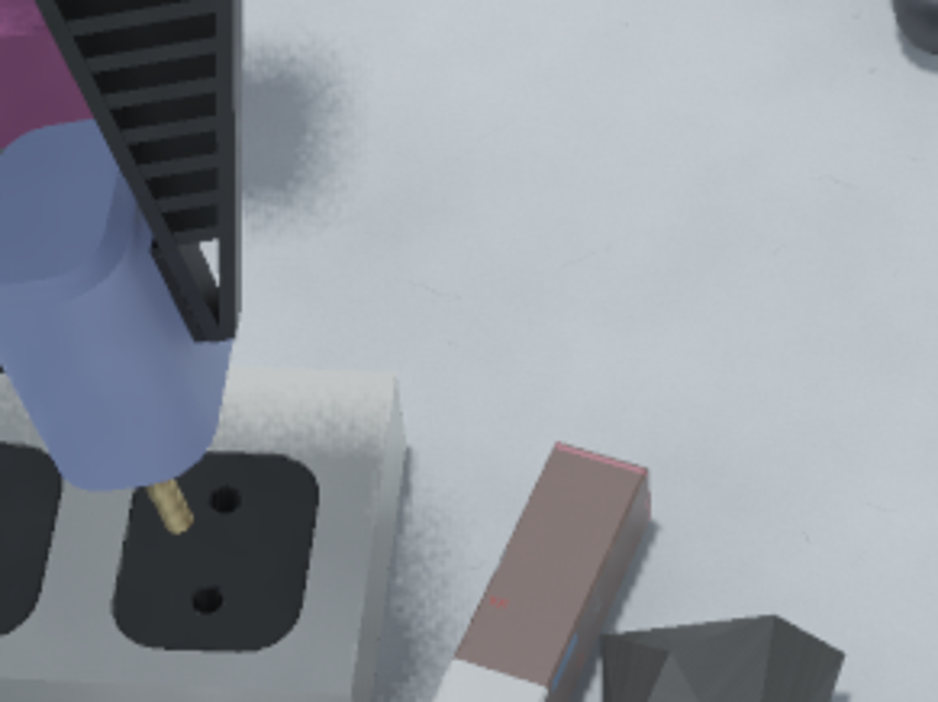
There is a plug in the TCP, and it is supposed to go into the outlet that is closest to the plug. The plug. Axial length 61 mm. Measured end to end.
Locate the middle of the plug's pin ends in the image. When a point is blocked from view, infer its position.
(190, 477)
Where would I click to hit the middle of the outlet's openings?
(216, 548)
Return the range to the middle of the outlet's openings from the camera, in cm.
54.7 cm
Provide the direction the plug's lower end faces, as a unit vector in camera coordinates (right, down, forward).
[0.25, 0.71, 0.66]
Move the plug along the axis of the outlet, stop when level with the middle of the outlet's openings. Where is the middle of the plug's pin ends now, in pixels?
(206, 548)
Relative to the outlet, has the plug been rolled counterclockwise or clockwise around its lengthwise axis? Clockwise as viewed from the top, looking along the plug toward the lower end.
Counterclockwise
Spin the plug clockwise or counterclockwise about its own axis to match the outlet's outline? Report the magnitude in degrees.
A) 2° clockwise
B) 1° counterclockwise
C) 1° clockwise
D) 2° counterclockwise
A
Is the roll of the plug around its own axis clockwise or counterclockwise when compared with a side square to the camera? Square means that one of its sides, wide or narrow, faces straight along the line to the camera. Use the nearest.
Clockwise
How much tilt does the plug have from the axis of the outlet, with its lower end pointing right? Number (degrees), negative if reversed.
10
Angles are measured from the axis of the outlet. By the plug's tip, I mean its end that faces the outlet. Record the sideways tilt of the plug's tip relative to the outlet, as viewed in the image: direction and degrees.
Right, 10°
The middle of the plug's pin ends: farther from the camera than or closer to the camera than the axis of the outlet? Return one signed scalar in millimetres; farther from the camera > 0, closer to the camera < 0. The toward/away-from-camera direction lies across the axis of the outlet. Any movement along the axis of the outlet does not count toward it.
1
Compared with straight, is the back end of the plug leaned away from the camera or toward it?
Away from the camera
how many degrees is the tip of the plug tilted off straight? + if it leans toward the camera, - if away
+11°
